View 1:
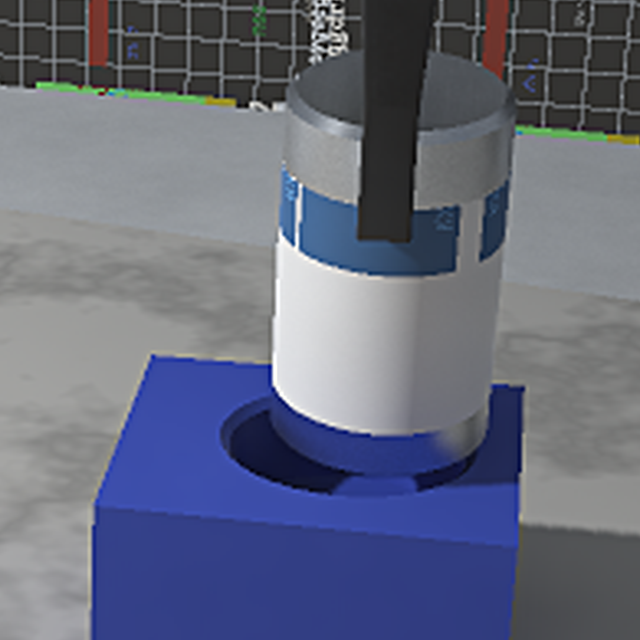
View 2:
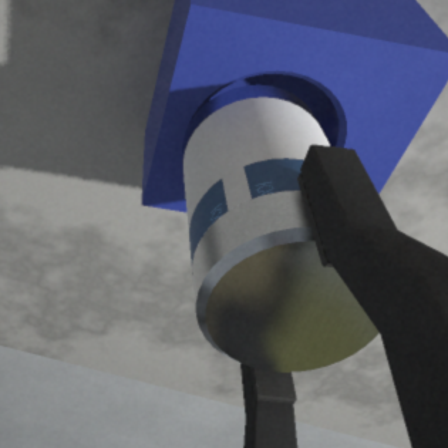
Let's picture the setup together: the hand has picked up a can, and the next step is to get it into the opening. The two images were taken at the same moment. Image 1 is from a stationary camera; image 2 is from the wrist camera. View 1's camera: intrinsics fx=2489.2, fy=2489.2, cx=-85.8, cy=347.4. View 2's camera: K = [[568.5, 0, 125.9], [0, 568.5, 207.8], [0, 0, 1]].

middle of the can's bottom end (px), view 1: (377, 426)
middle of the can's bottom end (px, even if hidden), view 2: (249, 145)
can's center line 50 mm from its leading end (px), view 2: (276, 241)
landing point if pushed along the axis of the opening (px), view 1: (376, 443)

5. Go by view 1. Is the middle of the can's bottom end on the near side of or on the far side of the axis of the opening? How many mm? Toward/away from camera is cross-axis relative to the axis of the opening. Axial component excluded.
near side, 1 mm
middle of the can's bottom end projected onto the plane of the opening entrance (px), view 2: (247, 138)
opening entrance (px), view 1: (347, 440)
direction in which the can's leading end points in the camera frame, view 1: [0.03, 0.87, 0.49]
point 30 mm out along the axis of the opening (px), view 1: (356, 305)
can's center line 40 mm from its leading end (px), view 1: (389, 252)
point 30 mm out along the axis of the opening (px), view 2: (277, 202)

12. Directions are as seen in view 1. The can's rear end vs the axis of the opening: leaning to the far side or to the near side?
near side

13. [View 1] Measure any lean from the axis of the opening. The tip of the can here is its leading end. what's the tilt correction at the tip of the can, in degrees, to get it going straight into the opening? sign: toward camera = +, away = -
+6°
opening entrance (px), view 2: (264, 142)

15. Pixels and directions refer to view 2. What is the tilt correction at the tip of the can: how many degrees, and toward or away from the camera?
6° toward the camera
